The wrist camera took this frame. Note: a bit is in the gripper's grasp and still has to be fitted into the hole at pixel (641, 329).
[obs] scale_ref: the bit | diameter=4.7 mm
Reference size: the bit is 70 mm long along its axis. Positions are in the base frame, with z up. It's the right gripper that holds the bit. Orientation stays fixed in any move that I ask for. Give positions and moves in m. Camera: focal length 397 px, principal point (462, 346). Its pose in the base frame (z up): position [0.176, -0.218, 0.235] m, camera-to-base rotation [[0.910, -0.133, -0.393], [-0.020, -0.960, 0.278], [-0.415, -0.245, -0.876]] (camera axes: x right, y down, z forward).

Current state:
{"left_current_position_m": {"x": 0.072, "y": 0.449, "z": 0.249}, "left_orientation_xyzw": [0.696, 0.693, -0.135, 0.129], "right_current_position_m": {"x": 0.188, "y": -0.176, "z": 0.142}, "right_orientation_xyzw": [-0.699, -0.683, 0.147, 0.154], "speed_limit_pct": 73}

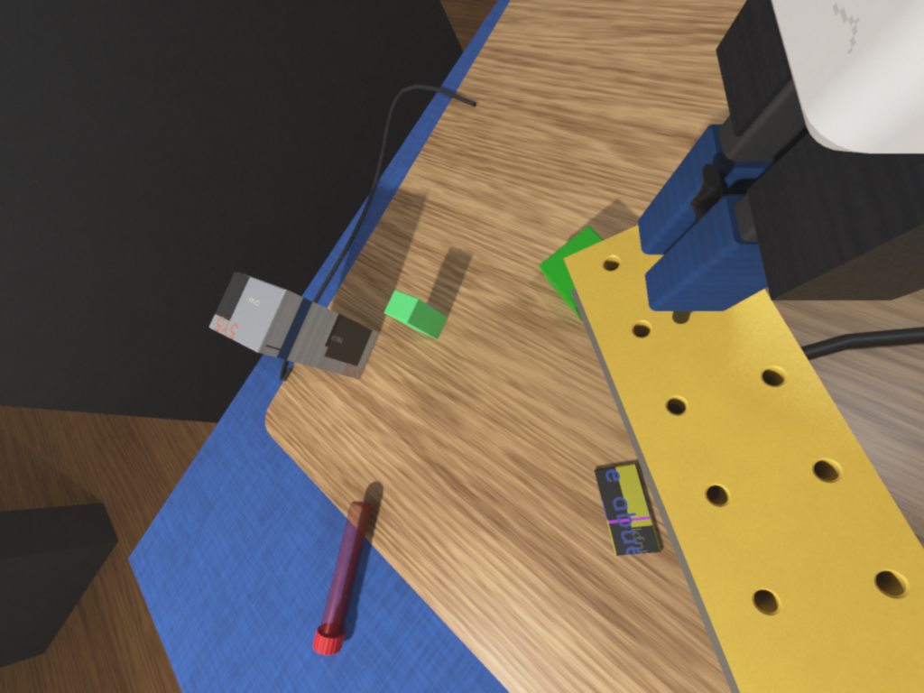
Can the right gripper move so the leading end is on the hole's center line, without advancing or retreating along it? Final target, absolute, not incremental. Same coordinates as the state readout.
{"x": 0.177, "y": -0.177, "z": 0.142}
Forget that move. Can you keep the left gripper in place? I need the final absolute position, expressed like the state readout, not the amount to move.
{"x": 0.072, "y": 0.449, "z": 0.249}
